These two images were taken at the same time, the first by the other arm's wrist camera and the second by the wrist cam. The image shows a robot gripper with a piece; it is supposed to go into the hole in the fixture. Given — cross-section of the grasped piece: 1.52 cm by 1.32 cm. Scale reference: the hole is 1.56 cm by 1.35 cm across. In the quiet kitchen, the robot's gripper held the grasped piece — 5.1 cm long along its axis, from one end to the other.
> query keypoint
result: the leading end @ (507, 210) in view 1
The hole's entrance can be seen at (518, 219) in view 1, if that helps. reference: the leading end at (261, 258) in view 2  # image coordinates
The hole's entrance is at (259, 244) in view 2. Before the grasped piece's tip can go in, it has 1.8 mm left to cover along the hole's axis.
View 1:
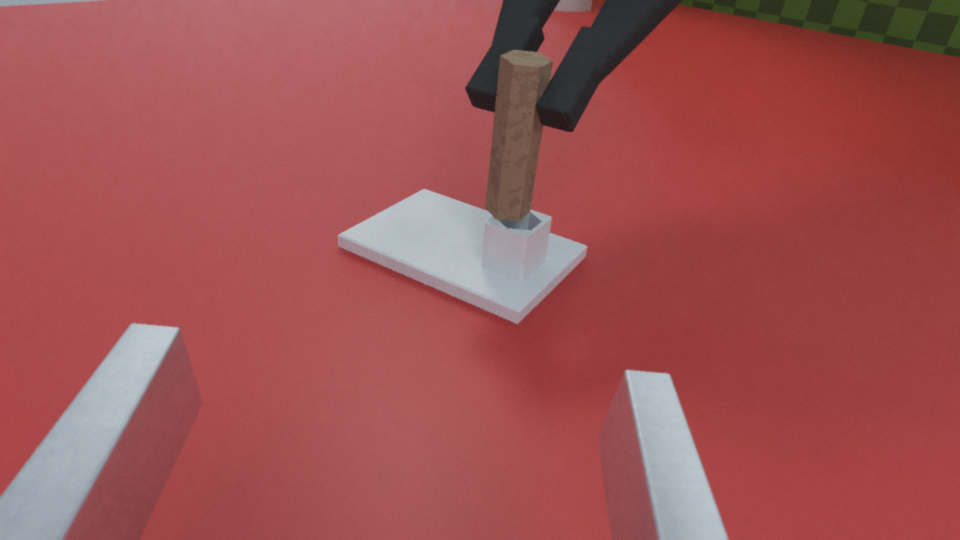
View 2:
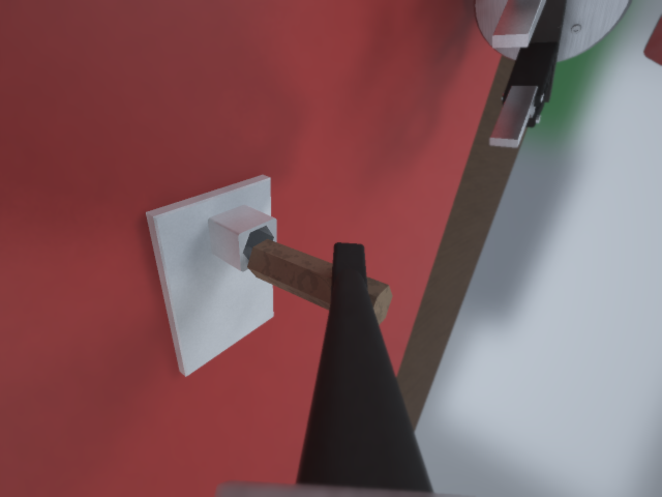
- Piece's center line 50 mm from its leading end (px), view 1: (526, 61)
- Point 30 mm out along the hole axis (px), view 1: (528, 133)
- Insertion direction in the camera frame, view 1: [-0.07, 0.84, 0.54]
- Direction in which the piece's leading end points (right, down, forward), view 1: [-0.08, 0.79, 0.60]
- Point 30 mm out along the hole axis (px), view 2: (320, 277)
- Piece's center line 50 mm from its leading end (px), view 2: (379, 307)
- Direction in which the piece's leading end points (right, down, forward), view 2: [-0.82, -0.29, 0.49]
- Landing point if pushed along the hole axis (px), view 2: (258, 256)
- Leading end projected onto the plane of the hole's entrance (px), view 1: (507, 214)
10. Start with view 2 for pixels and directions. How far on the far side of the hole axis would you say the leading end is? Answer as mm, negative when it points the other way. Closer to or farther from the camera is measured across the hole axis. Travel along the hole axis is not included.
3.0
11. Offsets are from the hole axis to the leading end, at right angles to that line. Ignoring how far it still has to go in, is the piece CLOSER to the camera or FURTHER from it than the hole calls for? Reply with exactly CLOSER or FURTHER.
FURTHER
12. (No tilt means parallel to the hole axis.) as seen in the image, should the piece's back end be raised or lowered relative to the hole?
it should be lowered.
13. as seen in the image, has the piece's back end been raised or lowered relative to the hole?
it's been raised.
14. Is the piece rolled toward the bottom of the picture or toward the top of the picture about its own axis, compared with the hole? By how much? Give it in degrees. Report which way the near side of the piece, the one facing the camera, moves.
Down, 1 degree
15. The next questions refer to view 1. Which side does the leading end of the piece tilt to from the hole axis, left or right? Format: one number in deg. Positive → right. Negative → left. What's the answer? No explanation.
-1
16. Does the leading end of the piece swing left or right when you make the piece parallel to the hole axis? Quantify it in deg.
Right, 1 degree
